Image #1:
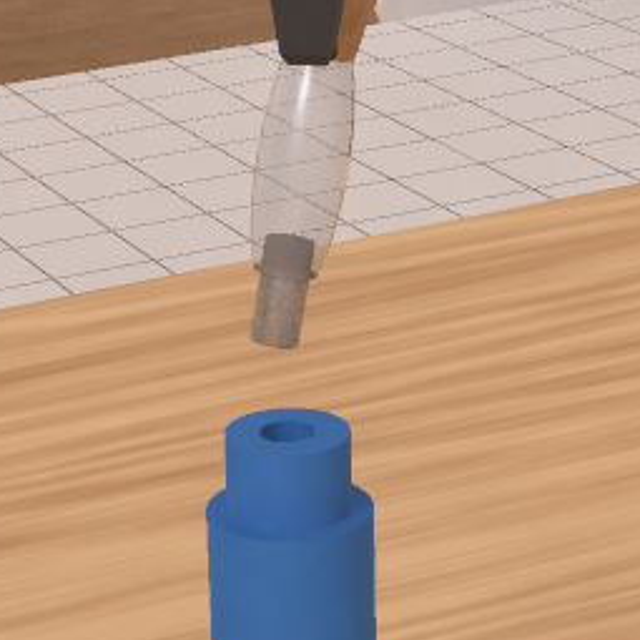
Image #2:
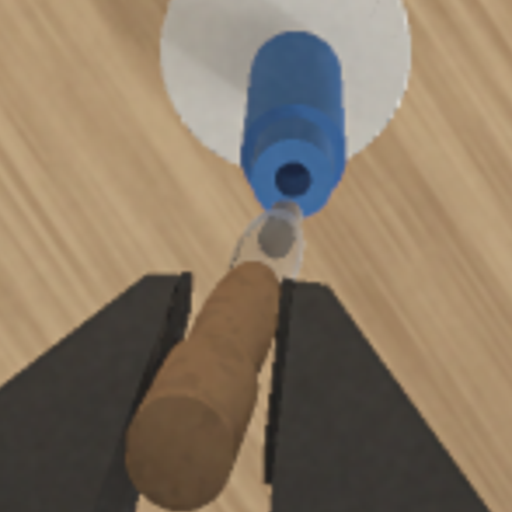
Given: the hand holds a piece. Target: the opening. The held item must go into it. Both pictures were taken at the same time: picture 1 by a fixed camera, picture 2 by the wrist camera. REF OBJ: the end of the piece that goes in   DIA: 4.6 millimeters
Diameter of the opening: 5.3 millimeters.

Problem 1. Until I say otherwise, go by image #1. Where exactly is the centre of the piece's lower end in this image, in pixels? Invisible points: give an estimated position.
(274,341)
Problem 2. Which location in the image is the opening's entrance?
(287,431)
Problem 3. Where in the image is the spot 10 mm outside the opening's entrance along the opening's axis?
(284,331)
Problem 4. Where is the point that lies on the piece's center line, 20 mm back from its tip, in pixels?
(307,130)
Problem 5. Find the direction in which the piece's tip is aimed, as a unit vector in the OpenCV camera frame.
[-0.13, 0.95, 0.29]
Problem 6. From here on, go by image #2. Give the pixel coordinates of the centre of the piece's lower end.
(286,216)
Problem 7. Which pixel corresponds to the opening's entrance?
(292,179)
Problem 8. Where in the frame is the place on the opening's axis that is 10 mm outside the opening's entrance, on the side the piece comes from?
(291,213)
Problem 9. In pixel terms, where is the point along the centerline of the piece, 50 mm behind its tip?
(214,374)
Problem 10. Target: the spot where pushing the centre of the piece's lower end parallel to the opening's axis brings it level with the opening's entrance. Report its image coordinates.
(287,187)
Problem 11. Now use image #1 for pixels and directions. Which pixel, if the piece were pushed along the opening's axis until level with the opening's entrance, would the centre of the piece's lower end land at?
(276,427)
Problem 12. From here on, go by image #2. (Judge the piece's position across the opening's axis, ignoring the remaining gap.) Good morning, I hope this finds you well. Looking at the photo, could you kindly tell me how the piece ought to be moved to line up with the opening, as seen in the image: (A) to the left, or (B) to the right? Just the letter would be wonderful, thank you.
B
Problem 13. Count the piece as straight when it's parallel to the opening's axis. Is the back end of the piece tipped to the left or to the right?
left
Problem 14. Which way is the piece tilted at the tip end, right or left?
Right
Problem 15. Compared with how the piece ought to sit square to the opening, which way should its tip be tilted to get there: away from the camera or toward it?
Toward it
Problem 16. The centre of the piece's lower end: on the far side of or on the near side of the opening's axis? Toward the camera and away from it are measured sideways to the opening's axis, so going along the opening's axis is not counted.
far side
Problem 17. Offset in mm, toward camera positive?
-1 mm
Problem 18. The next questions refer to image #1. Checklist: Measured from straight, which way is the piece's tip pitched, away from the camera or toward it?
The tip is pitched 6° toward the camera.
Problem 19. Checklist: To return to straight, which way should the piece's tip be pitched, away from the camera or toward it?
The tip should be pitched 6° away from the camera.
